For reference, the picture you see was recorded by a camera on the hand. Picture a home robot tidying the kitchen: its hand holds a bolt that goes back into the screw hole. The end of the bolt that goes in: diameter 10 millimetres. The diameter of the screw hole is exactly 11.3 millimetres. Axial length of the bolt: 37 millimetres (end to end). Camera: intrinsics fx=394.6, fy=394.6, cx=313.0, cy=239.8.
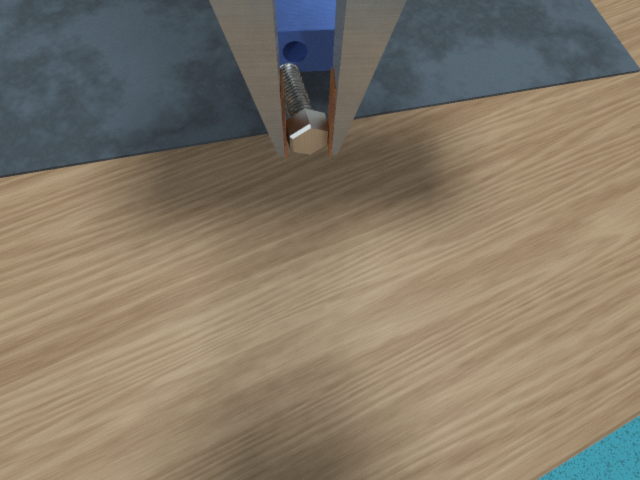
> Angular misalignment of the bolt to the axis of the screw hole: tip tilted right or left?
Left
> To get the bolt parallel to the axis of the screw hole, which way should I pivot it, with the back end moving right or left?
Left
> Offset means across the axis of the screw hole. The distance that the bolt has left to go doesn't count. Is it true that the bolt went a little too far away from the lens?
No
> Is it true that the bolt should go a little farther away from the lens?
Yes
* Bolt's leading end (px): (287, 72)
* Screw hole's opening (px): (295, 52)
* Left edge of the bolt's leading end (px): (275, 74)
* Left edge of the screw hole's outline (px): (282, 52)
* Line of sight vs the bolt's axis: 44°
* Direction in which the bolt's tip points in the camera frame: [-0.27, -0.88, 0.40]
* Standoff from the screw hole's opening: 14.8 mm
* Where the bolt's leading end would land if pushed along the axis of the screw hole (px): (285, 46)
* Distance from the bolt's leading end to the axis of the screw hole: 5.0 mm
